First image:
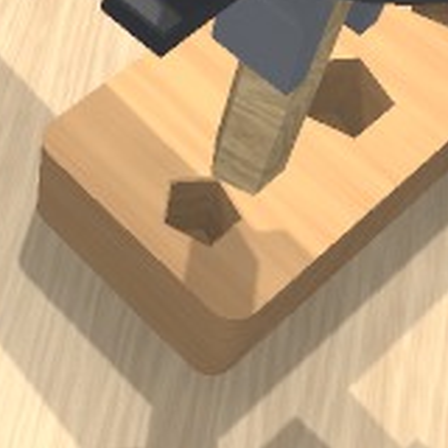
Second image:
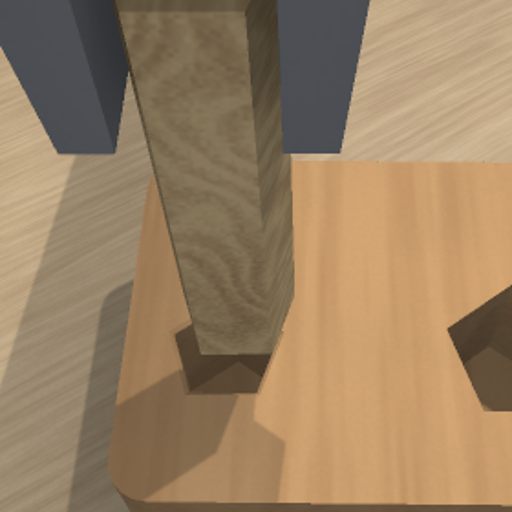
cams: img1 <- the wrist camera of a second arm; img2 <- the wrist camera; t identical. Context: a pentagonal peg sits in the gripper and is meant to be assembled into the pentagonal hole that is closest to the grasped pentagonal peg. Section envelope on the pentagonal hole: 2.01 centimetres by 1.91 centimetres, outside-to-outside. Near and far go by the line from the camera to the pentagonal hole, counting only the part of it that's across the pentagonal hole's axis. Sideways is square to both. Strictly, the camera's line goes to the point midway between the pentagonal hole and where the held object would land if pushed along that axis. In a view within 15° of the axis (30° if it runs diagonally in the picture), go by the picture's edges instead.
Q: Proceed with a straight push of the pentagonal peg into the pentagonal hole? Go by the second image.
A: Not yet. Shift the pentagonal peg 3 mm left and 6 mm farther from the camera. Then slide it straight in.
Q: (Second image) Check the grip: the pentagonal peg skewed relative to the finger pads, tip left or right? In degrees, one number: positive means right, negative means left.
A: 0
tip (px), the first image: (244,162)
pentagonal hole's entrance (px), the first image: (201,208)
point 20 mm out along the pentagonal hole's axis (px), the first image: (214,167)
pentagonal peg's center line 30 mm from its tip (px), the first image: (269,90)
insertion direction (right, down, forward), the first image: [0.01, 0.59, 0.81]
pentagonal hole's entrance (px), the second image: (225,348)
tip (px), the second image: (238,310)
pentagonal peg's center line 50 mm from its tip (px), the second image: (207,93)
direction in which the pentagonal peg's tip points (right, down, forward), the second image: [0.00, 0.55, 0.83]
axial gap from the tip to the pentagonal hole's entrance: 24 mm
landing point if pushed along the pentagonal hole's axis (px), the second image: (247,373)
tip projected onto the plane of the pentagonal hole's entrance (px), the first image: (227,211)
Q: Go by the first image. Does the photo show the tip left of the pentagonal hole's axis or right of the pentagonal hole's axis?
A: right
